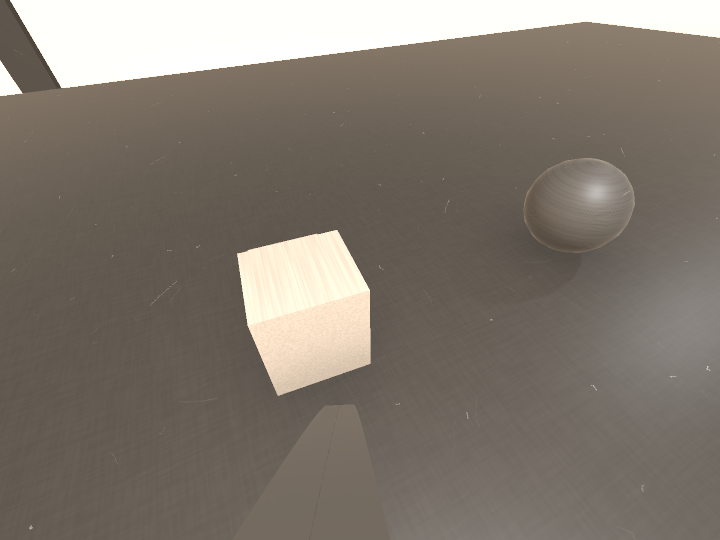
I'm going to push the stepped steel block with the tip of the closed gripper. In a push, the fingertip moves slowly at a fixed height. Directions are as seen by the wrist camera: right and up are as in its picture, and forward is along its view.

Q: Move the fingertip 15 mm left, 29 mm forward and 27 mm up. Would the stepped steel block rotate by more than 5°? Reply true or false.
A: false

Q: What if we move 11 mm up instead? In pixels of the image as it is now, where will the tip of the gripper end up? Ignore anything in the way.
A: (340, 388)
